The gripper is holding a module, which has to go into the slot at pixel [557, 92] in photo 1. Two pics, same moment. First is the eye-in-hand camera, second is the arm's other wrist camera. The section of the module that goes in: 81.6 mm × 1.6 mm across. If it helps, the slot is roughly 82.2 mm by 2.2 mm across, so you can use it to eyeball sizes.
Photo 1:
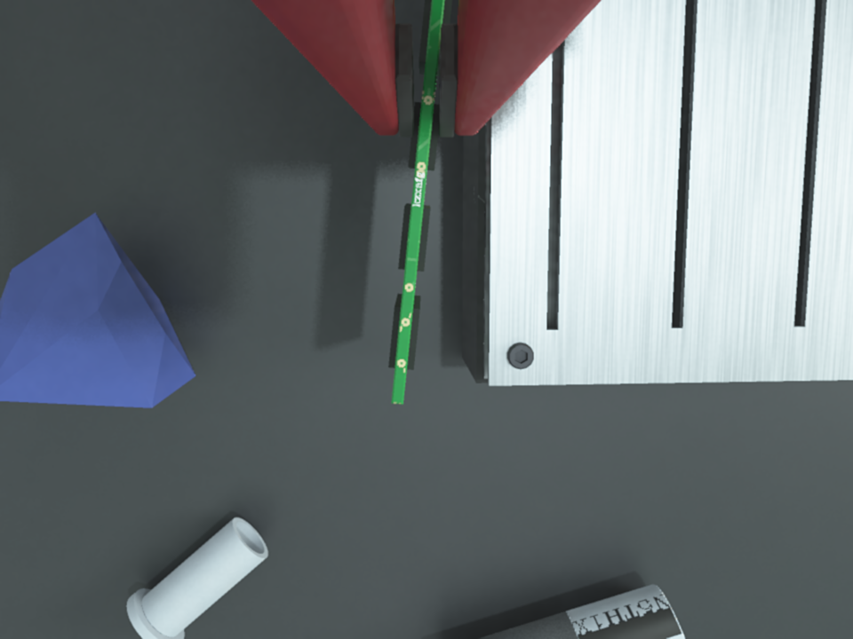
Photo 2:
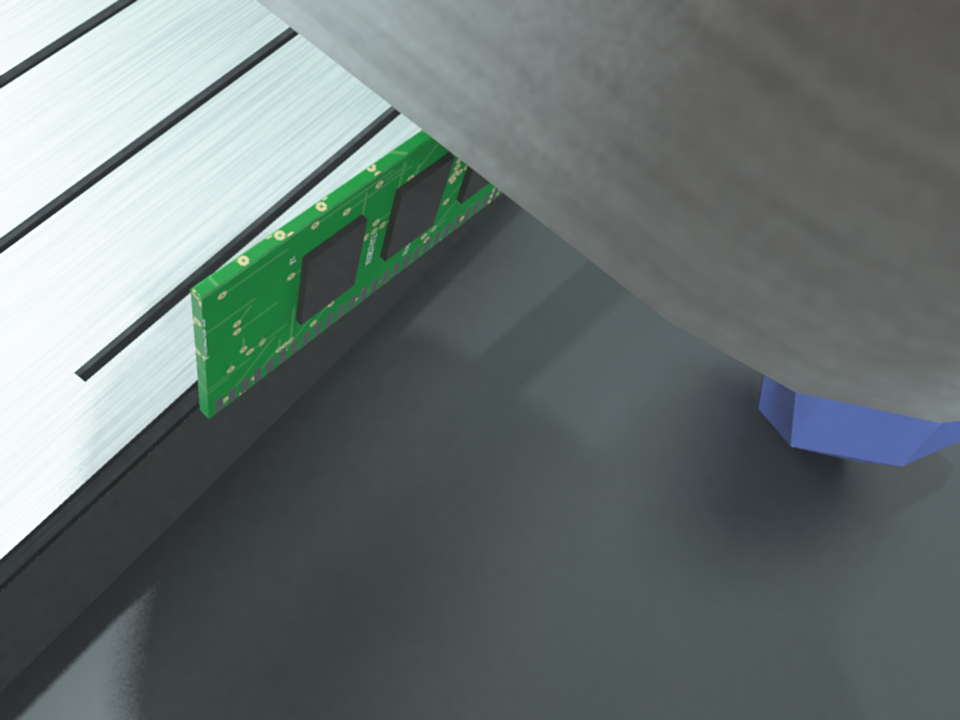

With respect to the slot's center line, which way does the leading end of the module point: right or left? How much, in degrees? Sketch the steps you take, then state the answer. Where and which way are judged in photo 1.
Leading end at [428, 113]
30 mm back along its center line: [428, 95]
If it were straight, that would be at [445, 96]
The difference has a component of 16.5 px left
At about 7.76 px/mm, that's 16.5 / 7.76 = 2.1 mm
Its tail end leans asin(2.1 / 30) = 4° that way, so its leading end points right
So: 4 degrees right
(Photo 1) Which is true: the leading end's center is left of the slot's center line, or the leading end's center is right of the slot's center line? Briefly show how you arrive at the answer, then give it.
Leading end at [428, 113], slot at [557, 92]
Gap along the axis ≈ 7.2 mm
Pushed straight in, it lands at [424, 116]
Its miss has a component of 132.3 px left
Scale that way ≈ 5.83 px/mm
Offset = 132.3 / 5.83 = 22.7 mm
So: left
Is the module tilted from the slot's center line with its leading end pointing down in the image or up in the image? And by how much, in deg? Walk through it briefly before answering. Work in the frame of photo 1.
Leading end at [428, 113]
30 mm back along its center line: [428, 95]
If it were straight, that would be at [445, 96]
The difference has a component of 0.1 px up in the image
At about 7.98 px/mm, that's 0.1 / 7.98 = 0.0 mm
Its tail end leans asin(0.0 / 30) = 0° that way
So: 0 degrees
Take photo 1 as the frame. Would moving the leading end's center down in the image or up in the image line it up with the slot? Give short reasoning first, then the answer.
Leading end at [428, 113], slot at [557, 92]
Gap along the axis ≈ 7.2 mm
Pushed straight in, it lands at [424, 116]
Its miss has a component of 24.1 px down in the image
Scale that way ≈ 6.02 px/mm
Offset = 24.1 / 6.02 = 4.0 mm
So: up
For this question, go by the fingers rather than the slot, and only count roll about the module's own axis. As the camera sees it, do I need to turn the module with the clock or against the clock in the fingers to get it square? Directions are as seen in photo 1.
against
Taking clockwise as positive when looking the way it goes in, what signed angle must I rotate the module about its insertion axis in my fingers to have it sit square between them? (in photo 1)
-6°
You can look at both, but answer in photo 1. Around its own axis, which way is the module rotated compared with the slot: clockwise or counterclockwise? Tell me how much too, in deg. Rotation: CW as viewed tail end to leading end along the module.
6 degrees clockwise
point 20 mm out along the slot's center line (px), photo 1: [586, 80]
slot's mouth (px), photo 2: [295, 195]
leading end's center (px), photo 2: [436, 237]
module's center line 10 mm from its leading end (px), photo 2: [449, 197]
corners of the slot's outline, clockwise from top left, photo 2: [81, 365], [452, 54], [462, 61], [93, 375]
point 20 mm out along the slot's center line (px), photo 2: [294, 101]
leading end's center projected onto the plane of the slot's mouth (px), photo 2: [430, 266]
